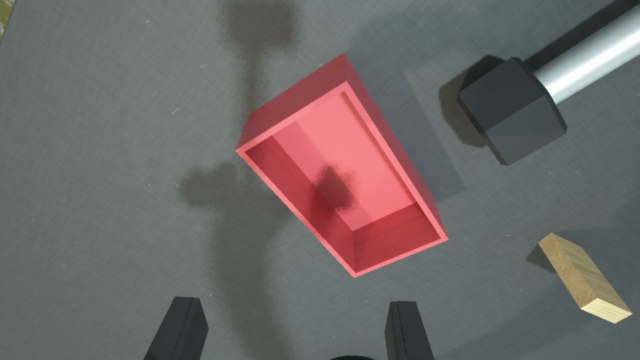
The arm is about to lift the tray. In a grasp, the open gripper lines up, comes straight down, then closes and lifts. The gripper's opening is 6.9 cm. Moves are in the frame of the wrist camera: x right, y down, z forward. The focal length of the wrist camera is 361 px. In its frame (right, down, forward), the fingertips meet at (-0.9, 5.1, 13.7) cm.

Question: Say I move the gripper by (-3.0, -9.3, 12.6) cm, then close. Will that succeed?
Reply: Yes

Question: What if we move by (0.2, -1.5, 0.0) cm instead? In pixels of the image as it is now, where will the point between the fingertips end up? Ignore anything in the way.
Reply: (300, 275)

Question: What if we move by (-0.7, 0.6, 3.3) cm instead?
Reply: (284, 302)
